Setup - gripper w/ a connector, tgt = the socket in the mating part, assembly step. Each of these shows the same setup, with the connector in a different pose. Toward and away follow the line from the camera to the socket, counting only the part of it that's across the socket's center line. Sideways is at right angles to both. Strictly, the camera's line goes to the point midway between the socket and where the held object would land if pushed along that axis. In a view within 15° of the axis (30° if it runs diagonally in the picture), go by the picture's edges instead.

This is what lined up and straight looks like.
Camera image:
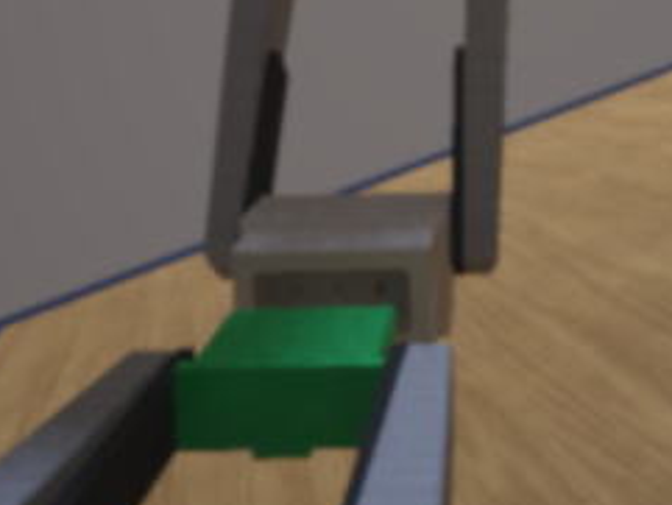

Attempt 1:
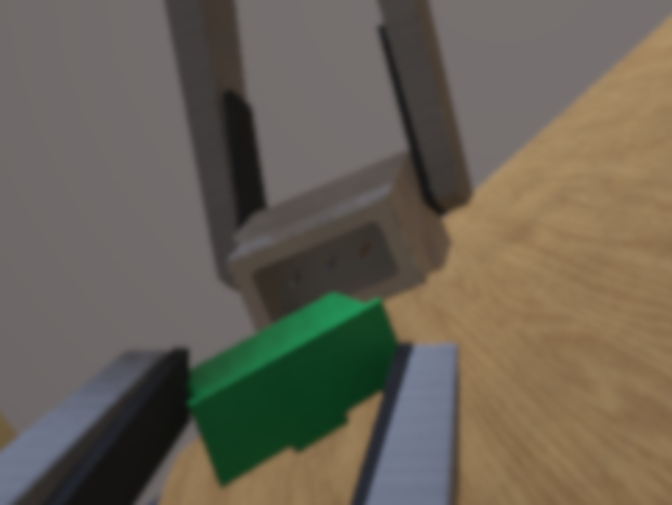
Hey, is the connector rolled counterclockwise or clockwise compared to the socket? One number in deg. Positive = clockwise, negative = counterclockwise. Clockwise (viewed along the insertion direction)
2
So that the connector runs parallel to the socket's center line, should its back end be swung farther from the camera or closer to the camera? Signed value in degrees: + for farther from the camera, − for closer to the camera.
27
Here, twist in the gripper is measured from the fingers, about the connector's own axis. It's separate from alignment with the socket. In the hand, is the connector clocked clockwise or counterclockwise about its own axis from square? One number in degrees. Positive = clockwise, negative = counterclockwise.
-23
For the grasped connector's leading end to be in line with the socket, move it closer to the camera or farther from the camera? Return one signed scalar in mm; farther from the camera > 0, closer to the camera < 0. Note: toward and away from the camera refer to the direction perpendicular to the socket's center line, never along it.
0

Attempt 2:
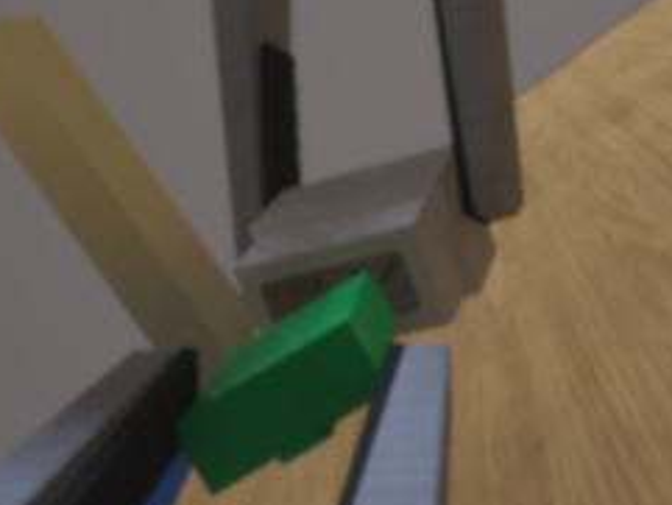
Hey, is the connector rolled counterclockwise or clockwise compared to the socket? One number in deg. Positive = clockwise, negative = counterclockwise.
-12
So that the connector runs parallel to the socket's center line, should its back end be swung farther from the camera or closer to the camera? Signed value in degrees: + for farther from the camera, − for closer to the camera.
14
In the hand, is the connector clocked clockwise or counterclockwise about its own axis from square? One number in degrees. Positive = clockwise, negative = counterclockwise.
-30
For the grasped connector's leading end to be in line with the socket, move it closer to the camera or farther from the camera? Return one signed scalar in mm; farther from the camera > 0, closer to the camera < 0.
0

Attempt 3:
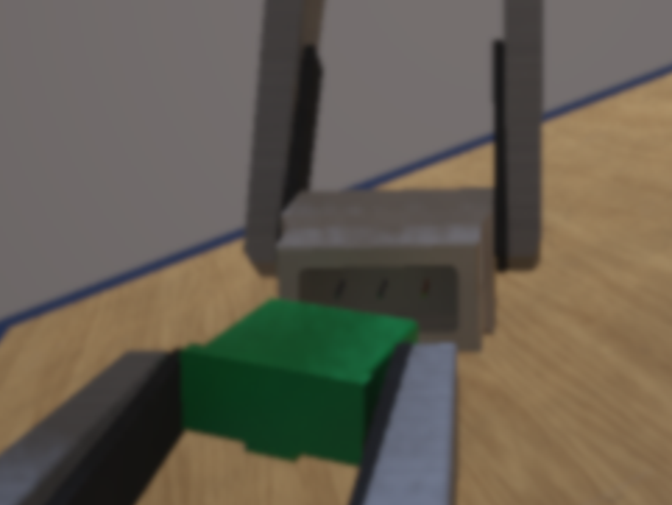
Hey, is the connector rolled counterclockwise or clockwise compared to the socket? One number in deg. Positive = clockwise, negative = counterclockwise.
3
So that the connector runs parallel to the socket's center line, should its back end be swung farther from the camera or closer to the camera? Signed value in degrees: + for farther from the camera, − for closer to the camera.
-7
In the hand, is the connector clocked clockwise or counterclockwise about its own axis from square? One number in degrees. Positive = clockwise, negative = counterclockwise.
3
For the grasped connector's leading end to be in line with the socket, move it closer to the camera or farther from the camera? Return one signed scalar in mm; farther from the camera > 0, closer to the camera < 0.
-2

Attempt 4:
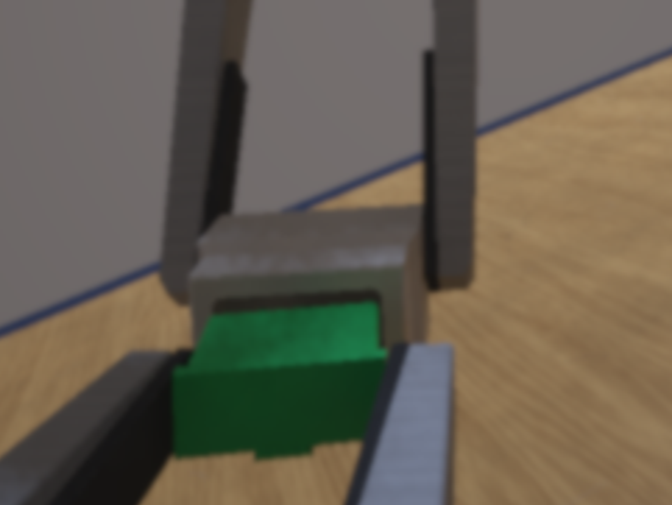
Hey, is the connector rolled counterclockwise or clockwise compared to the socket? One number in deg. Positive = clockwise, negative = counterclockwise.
1
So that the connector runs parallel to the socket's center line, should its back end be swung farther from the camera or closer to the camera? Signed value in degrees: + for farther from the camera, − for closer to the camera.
3
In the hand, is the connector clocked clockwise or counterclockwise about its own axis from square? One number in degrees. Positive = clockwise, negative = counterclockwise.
0
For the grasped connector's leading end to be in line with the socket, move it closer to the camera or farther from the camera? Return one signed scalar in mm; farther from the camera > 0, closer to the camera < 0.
0

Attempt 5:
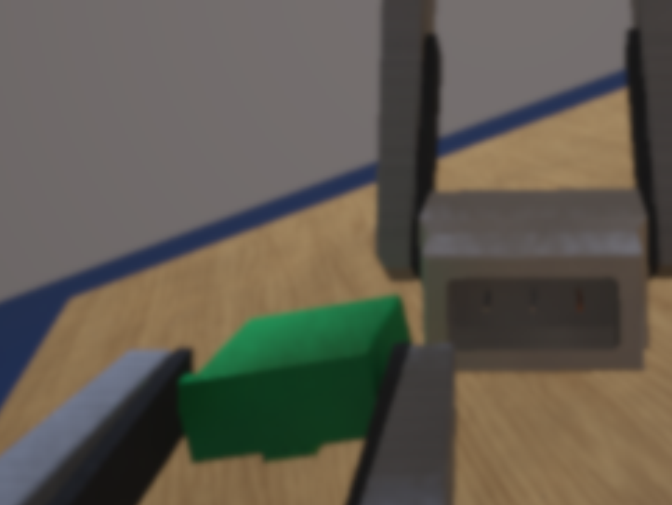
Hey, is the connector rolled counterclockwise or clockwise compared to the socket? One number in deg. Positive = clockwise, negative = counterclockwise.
-11
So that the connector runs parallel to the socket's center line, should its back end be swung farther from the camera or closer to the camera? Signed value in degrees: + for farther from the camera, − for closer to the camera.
-2
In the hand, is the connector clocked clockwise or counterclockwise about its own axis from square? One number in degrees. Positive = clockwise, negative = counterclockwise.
-11
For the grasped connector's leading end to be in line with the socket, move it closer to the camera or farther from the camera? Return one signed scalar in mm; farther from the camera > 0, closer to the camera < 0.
-10

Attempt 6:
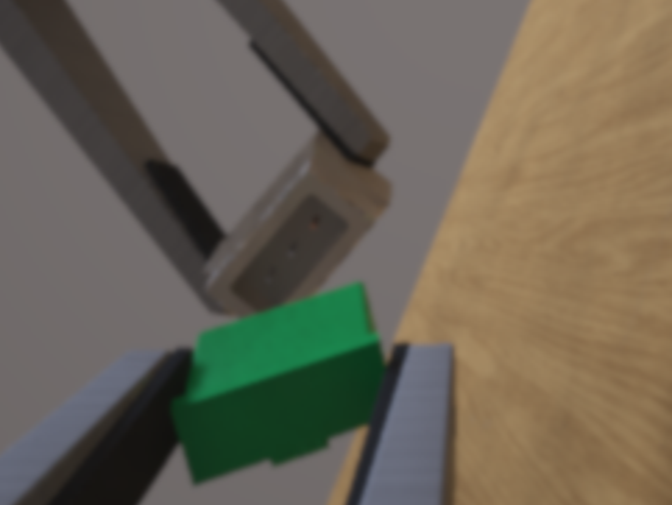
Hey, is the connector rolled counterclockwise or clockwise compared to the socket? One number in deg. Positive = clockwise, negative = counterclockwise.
36
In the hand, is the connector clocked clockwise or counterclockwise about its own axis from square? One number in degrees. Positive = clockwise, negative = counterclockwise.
-12
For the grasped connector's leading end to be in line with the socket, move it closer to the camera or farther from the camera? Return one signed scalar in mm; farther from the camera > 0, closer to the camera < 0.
8

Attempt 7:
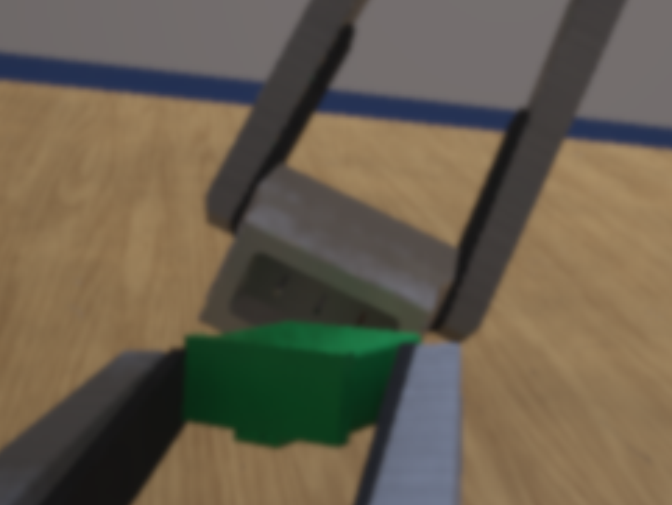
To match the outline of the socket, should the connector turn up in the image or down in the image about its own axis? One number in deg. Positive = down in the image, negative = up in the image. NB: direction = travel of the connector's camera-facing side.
29
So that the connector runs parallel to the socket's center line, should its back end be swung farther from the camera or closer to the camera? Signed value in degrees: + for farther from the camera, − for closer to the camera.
2
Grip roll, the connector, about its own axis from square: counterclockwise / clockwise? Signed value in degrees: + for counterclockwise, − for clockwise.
-2
